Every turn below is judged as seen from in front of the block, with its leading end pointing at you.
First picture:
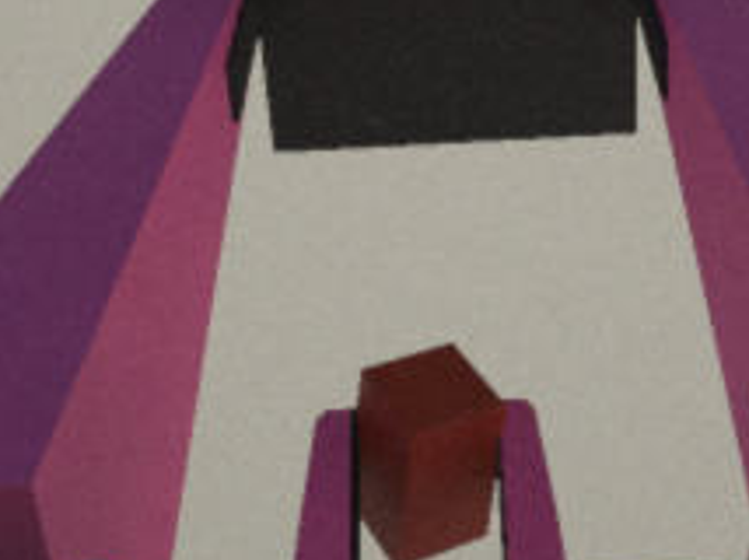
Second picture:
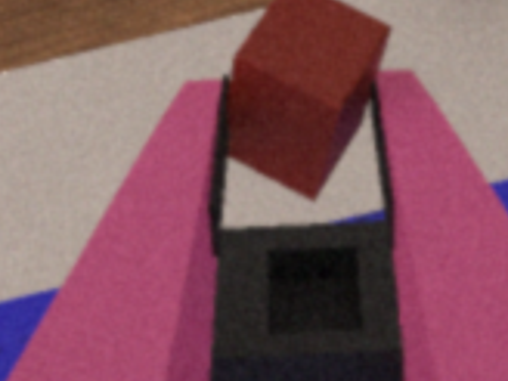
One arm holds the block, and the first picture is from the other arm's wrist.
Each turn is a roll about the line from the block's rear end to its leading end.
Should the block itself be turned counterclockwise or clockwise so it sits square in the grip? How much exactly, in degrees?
30° clockwise

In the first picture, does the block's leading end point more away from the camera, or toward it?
Toward

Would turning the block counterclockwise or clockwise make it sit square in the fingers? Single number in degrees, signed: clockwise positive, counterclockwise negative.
30
